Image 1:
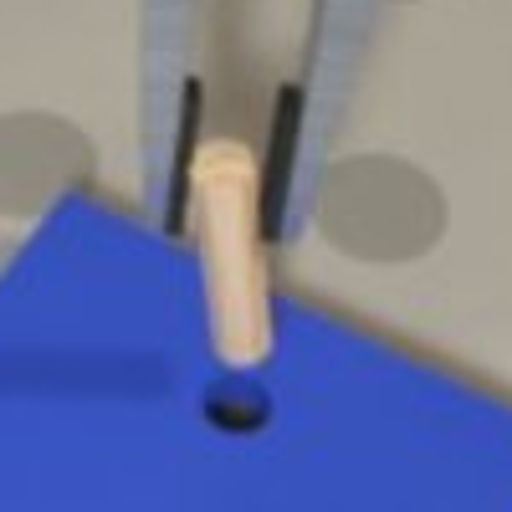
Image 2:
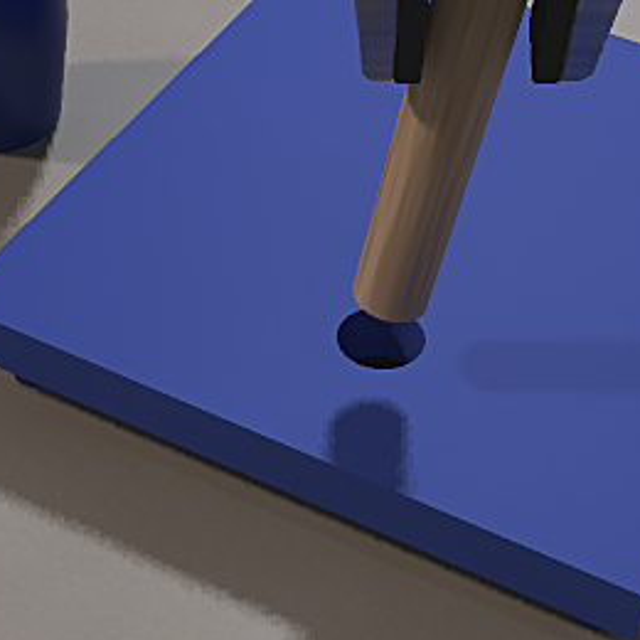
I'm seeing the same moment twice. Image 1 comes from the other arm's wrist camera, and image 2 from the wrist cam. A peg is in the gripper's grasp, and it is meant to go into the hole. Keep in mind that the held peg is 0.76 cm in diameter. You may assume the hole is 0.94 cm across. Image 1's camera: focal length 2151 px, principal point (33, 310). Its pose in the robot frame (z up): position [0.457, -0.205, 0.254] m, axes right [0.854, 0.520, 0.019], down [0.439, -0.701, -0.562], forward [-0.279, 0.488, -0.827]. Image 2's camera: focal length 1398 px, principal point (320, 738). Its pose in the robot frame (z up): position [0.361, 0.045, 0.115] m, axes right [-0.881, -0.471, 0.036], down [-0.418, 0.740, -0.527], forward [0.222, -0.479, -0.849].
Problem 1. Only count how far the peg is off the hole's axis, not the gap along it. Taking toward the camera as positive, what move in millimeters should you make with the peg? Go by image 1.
3.9 mm

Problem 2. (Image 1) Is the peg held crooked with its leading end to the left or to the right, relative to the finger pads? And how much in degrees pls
right, 11.3°

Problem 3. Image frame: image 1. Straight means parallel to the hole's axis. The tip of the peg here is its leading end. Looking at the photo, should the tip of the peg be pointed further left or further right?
It should be pointed further left.

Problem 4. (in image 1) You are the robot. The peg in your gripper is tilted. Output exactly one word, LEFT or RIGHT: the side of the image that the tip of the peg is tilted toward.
RIGHT

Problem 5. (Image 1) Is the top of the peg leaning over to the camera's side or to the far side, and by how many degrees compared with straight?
To the camera's side, 2.4 degrees.

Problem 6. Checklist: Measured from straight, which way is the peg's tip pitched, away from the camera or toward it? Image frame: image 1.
The tip is pitched 2.4° away from the camera.

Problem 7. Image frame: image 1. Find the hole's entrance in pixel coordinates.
(236, 403)

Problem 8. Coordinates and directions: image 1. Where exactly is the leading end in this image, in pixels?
(242, 340)

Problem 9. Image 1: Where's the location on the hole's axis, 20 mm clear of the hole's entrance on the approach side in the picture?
(251, 319)

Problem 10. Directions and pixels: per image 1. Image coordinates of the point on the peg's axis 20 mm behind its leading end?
(231, 253)

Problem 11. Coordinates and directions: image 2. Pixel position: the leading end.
(390, 295)

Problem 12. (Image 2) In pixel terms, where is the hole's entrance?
(381, 337)

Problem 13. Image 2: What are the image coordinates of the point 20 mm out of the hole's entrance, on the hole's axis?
(396, 172)

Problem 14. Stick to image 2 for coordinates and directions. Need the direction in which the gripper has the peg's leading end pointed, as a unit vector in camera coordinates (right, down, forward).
[-0.20, 0.53, 0.82]

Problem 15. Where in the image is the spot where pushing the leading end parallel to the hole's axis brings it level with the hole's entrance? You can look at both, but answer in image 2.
(383, 364)

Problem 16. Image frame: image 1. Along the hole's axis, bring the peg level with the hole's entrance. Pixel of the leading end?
(235, 378)
